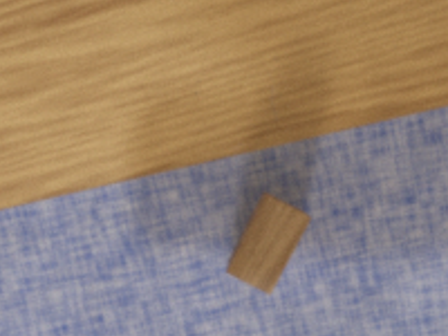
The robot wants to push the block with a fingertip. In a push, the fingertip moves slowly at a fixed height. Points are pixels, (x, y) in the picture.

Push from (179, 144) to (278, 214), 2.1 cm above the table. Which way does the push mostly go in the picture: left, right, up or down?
right

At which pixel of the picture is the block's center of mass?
(267, 241)

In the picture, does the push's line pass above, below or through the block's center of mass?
Above it

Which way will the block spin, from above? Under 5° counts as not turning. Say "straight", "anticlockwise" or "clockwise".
clockwise
